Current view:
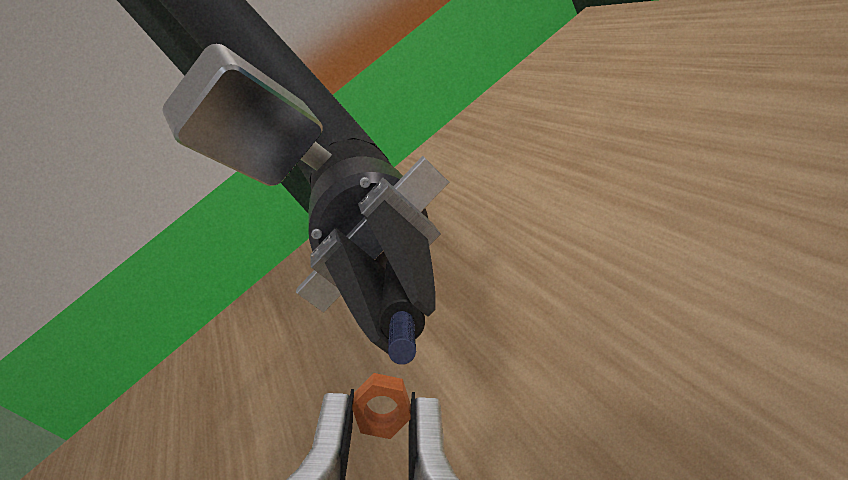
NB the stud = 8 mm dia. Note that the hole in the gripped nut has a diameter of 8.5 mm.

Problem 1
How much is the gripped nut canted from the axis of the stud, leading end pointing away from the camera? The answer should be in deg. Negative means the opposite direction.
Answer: 0
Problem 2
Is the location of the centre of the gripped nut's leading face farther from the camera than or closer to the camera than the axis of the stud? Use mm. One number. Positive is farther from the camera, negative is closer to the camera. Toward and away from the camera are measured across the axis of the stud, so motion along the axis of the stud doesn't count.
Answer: 6.9
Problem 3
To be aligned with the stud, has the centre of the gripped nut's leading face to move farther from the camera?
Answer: No
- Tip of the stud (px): [402, 352]
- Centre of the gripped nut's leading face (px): [382, 398]
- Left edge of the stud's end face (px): [388, 351]
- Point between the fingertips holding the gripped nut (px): [381, 409]
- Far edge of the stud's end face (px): [401, 365]
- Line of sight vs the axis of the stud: 23°
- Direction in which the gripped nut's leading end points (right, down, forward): [-0.05, -0.17, 0.98]
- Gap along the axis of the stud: 13.4 mm
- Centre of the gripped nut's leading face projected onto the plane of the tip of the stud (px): [384, 374]
